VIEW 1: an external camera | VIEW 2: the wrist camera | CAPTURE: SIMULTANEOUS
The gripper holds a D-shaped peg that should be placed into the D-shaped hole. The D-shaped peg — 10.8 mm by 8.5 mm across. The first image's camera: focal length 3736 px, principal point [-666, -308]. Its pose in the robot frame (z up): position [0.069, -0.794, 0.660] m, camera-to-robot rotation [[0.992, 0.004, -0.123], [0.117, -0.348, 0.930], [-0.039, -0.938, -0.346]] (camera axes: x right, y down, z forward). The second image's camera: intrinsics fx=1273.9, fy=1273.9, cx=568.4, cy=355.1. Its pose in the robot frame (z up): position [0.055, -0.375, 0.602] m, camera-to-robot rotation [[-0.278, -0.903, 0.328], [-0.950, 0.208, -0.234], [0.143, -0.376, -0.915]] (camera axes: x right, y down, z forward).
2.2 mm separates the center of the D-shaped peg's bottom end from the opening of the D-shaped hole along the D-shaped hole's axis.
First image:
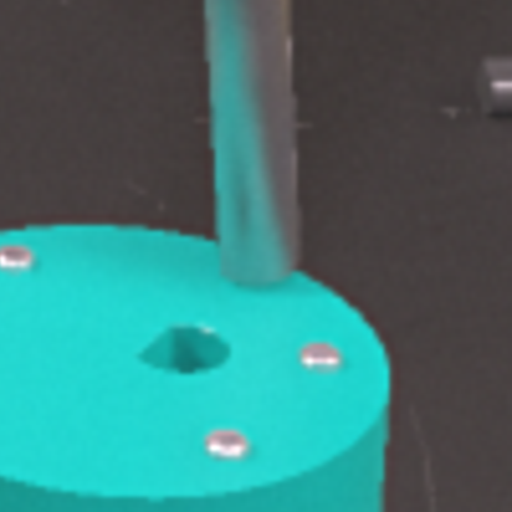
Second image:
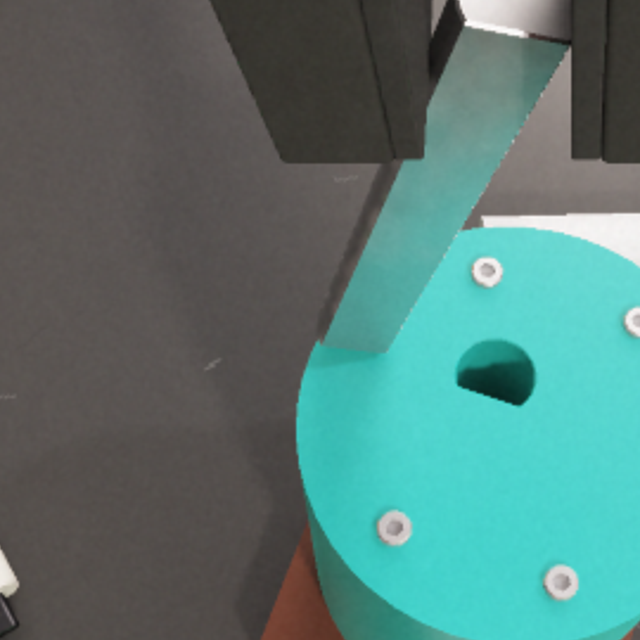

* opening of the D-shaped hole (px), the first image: [179, 346]
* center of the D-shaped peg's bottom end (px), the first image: [254, 257]
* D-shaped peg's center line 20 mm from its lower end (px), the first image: [246, 121]
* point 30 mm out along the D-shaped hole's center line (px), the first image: [190, 114]
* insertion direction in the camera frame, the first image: [0.04, 0.94, 0.35]
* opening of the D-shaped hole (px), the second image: [495, 375]
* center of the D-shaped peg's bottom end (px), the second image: [354, 329]
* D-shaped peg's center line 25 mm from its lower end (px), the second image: [388, 261]
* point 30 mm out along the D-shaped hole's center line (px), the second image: [518, 284]
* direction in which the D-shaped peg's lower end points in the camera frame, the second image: [-0.31, 0.31, 0.90]
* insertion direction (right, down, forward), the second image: [-0.14, 0.38, 0.92]
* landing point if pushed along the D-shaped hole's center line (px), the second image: [355, 335]
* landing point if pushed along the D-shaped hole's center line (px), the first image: [253, 273]
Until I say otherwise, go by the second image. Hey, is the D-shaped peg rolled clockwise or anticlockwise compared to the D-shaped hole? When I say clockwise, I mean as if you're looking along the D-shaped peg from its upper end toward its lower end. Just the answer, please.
anticlockwise
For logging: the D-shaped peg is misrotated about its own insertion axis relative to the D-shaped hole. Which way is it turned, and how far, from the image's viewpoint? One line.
counterclockwise 16 degrees
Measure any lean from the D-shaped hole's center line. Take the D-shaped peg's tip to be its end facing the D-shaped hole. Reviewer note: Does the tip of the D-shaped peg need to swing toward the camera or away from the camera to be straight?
The tip needs to swing 3° toward the camera.
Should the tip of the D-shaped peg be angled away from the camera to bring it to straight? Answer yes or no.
no
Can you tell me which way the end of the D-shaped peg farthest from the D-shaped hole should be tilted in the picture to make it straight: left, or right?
Left
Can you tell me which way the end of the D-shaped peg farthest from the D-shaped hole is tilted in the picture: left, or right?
Right
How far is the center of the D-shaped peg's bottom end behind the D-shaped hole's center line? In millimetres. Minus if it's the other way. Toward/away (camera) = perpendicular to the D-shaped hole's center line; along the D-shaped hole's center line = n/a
3.8
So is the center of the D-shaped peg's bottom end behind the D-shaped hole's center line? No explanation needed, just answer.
yes
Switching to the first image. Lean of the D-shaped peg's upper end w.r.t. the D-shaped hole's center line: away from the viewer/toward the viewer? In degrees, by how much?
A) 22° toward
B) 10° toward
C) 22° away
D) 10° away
B
